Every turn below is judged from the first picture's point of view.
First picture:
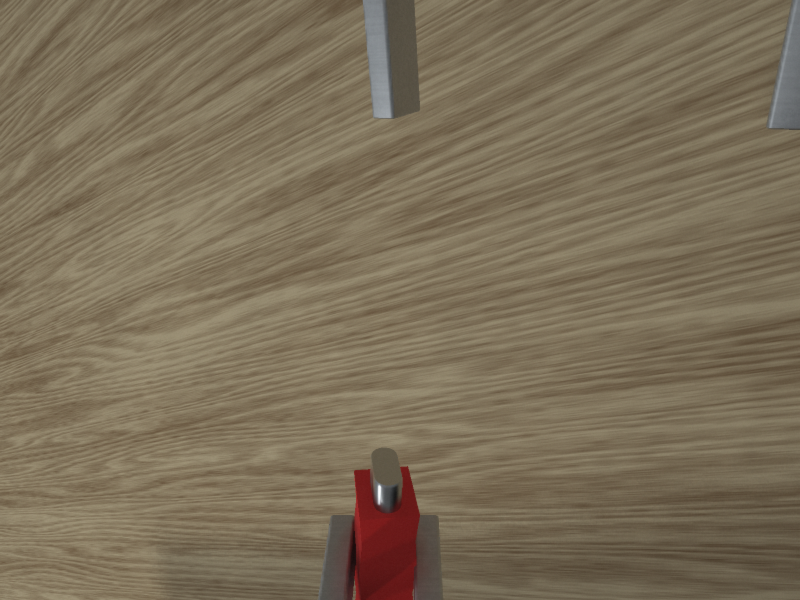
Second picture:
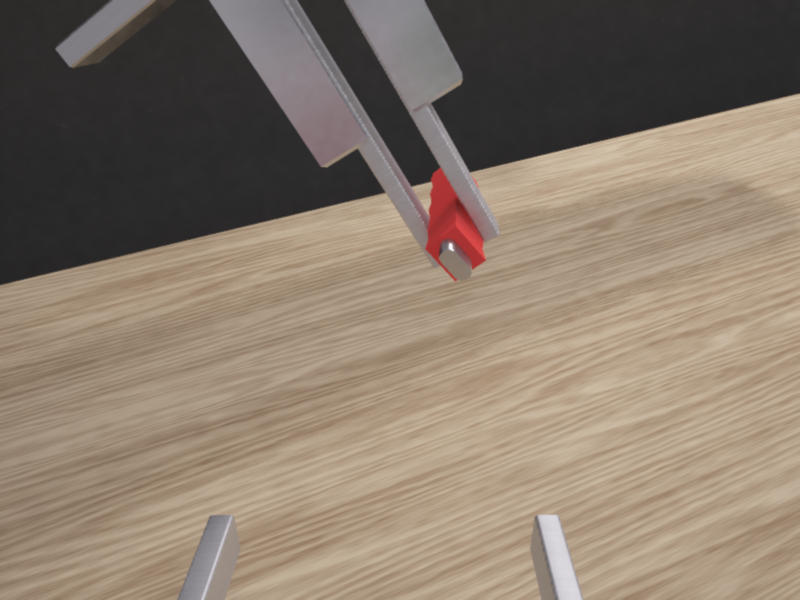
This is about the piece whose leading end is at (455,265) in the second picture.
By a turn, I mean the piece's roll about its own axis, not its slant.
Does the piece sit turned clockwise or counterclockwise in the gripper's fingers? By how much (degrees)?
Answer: Counterclockwise, 9.4°
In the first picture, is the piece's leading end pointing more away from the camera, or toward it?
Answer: Toward
